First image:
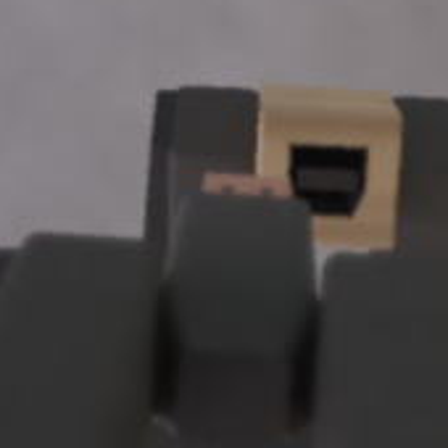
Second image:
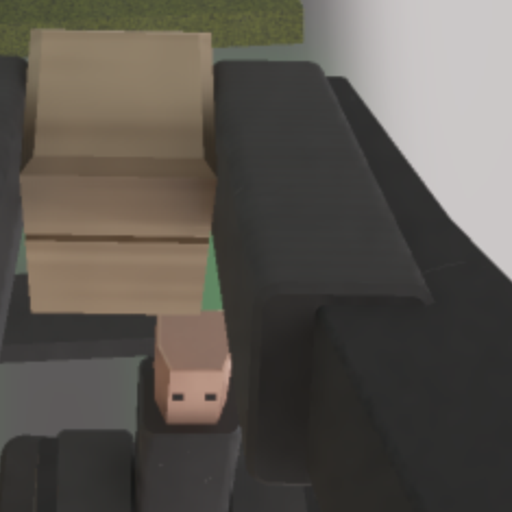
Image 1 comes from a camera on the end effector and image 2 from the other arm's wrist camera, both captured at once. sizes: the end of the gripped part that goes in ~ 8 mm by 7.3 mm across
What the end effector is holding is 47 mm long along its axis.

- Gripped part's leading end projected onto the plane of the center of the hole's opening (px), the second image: (207, 244)
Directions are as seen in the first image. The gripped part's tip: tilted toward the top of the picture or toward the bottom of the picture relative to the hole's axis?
Up
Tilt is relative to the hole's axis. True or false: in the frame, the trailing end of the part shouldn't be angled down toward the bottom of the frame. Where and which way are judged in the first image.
True
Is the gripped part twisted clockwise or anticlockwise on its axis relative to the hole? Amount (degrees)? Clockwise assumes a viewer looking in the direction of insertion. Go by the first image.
1 degree clockwise
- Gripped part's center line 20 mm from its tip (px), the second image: (186, 426)
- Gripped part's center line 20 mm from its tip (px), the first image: (241, 276)
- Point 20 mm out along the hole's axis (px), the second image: (115, 341)
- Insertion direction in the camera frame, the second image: [0.02, -0.66, -0.75]
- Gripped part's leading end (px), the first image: (245, 212)
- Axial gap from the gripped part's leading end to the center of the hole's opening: 19.7 mm
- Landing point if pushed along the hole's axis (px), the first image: (248, 174)
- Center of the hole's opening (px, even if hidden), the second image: (117, 244)
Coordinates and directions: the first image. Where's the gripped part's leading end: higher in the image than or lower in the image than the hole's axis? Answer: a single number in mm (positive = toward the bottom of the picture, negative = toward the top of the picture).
-0.7
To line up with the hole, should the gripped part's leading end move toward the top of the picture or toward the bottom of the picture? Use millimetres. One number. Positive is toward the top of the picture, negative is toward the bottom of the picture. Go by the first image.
-0.7
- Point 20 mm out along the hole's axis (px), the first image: (334, 219)
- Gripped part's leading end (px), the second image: (195, 339)
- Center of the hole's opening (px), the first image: (327, 181)
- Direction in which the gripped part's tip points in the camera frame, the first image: [0.00, -0.26, 0.97]
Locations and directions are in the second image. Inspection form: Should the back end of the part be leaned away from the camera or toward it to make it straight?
The back end should be leaned 4° away from the camera.
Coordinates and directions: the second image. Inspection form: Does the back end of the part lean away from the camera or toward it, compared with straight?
The back end leans 4° toward the camera.
